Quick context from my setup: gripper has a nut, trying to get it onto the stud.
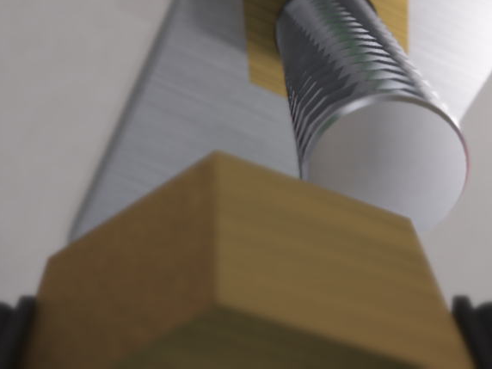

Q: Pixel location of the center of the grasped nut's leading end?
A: (239, 312)

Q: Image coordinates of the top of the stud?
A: (386, 174)

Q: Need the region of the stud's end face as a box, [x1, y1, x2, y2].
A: [307, 101, 465, 242]

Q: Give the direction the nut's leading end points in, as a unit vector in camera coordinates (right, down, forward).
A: [-0.04, -0.42, 0.91]

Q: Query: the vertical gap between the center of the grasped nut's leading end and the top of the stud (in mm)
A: 12.5

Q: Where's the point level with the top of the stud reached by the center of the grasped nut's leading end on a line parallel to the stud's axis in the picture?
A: (240, 220)

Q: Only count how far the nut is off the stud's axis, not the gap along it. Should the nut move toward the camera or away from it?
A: toward

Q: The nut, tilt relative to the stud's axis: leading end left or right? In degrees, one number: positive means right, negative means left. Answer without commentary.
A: -1

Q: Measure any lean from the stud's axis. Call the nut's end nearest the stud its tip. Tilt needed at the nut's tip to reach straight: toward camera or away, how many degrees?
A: Away, 6°

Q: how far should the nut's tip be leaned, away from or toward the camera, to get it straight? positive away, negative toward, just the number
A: +6°
